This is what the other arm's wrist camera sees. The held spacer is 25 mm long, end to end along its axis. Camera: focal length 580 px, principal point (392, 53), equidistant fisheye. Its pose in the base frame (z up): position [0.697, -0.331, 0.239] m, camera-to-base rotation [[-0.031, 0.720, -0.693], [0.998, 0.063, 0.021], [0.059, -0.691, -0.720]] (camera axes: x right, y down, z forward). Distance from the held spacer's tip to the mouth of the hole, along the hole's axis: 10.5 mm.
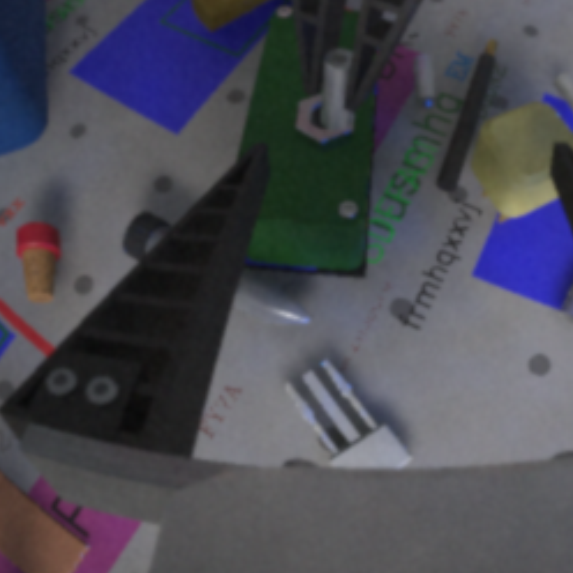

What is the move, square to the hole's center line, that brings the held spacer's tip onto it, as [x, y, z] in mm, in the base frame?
[-9.6, -4.8, 0.0]

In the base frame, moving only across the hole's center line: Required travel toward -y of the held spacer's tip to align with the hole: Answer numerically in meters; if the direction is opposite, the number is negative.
0.0048

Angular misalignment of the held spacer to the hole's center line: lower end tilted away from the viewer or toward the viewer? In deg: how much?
Toward, 7°

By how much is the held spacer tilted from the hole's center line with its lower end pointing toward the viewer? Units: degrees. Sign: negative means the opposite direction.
7

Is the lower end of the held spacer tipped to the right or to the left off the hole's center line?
Left

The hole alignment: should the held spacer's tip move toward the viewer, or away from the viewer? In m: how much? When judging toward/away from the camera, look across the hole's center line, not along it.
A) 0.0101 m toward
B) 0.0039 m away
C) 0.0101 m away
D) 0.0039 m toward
C

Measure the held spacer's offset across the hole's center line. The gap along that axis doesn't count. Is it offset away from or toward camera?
Toward

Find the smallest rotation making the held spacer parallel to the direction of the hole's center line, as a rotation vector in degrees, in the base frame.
[3, 7, 0]
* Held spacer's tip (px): (336, 120)
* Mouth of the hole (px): (325, 115)
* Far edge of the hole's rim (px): (324, 103)
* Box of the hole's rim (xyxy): [310, 103, 340, 127]
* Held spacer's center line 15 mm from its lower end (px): (338, 84)
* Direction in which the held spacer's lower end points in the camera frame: [-0.11, 0.77, 0.63]
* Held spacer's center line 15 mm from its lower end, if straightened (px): (335, 89)
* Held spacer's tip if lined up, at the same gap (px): (324, 95)
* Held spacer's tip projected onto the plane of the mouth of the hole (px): (336, 139)
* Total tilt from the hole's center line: 8°
